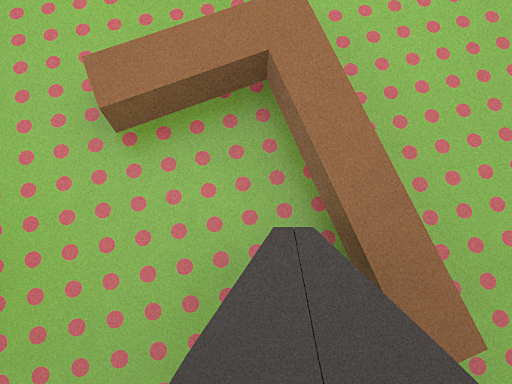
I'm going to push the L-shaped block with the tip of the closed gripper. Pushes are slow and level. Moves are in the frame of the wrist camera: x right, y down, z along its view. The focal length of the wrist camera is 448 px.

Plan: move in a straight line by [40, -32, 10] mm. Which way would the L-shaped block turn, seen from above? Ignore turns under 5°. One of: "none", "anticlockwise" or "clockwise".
anticlockwise
